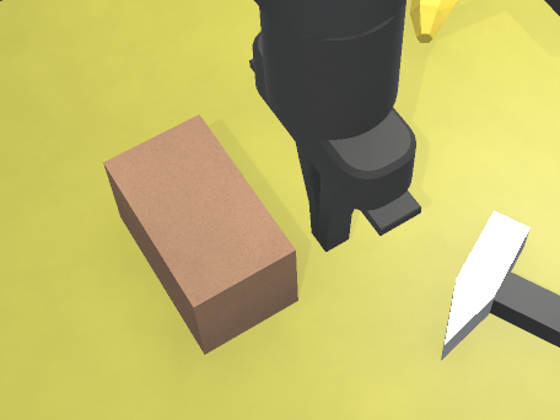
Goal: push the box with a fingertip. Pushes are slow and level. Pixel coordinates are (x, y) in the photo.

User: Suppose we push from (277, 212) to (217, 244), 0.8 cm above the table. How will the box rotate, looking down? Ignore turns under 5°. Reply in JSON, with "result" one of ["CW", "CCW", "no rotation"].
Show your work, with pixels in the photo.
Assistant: In the photo, it goes mostly left.
The center of mass is at (202, 232). Projected to the push's height, it's at (205, 251).
The push's line passes through the center of mass.
Pushing left, through the center of mass, slides it with almost no turn.
Answer: {"result": "no rotation"}
